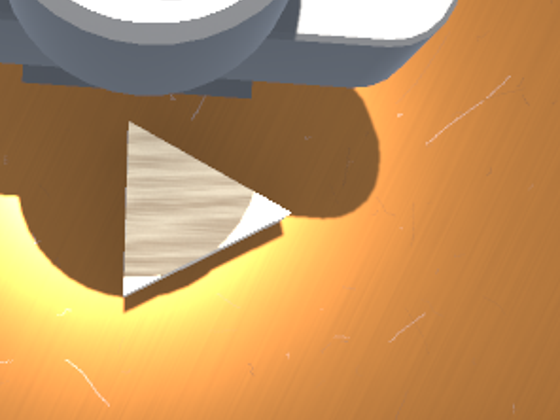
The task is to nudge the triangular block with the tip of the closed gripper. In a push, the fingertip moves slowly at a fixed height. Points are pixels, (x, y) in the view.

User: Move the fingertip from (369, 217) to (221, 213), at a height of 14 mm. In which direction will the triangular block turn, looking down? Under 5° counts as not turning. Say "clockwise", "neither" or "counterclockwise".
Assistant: neither
